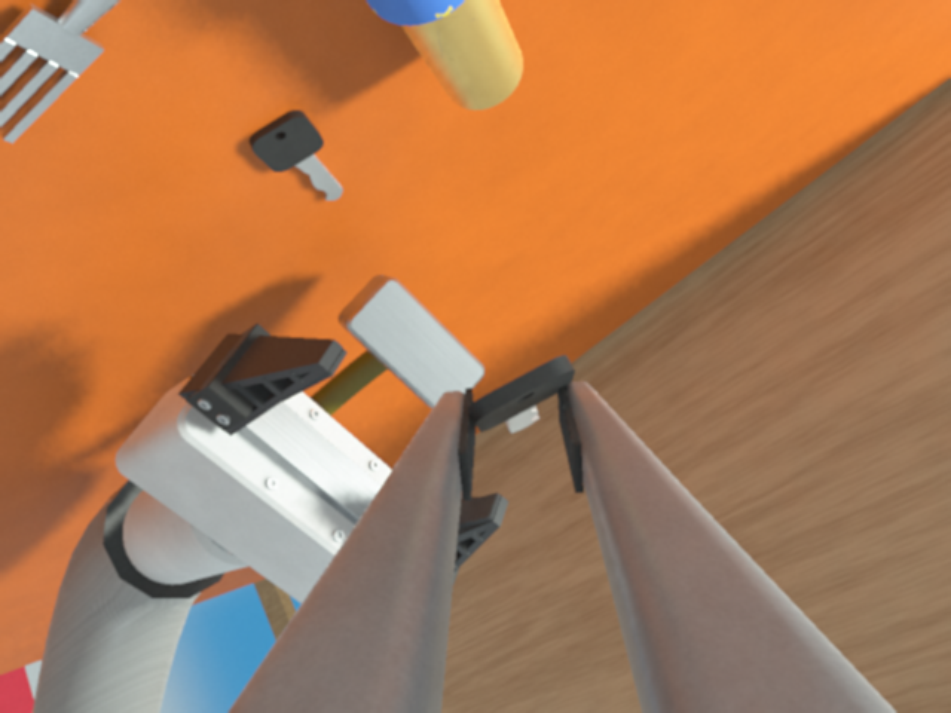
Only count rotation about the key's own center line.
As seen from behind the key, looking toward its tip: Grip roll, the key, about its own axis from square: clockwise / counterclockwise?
Counterclockwise
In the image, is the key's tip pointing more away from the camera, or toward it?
Away
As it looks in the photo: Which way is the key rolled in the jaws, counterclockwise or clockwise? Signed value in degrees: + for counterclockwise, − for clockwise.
24.1
